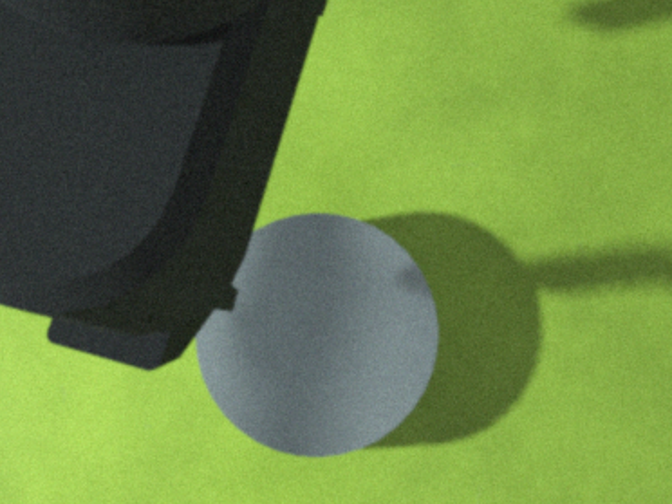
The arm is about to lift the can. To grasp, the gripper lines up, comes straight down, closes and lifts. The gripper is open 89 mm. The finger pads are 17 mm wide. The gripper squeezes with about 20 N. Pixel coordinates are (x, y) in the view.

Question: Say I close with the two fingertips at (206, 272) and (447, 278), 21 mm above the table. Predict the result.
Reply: It's held firmly, and lifts cleanly.
